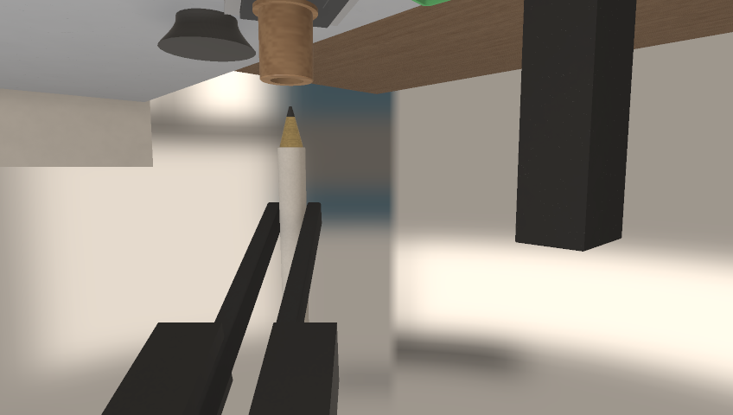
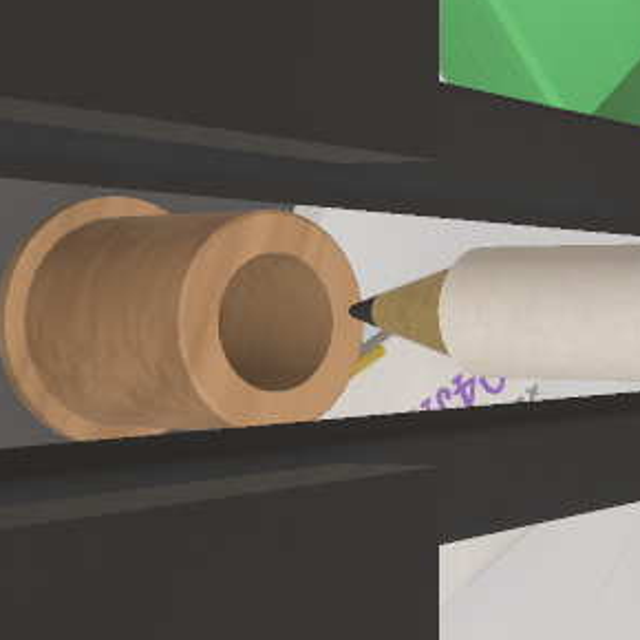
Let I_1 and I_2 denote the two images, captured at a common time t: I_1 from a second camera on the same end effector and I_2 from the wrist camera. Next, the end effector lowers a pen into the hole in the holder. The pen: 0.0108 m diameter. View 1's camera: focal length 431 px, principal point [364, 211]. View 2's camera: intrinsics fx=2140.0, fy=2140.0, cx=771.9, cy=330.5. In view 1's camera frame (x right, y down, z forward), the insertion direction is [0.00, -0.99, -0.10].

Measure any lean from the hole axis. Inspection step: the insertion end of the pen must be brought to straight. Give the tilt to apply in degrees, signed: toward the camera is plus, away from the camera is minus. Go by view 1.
-5°
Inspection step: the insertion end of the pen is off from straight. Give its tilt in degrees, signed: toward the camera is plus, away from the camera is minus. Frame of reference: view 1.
5°
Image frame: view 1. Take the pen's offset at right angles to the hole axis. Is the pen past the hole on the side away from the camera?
Yes
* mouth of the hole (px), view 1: [286, 81]
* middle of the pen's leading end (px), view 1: [290, 106]
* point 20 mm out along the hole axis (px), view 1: [287, 134]
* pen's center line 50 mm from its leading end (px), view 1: [293, 233]
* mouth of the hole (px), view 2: [276, 322]
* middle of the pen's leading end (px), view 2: [353, 311]
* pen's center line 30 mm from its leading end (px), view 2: [620, 312]
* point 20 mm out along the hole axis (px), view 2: [424, 322]
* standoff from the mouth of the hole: 9.3 mm
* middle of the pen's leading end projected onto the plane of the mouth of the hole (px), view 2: [287, 311]
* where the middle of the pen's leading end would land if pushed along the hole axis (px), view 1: [289, 81]
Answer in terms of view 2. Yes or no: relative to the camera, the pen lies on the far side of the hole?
Yes
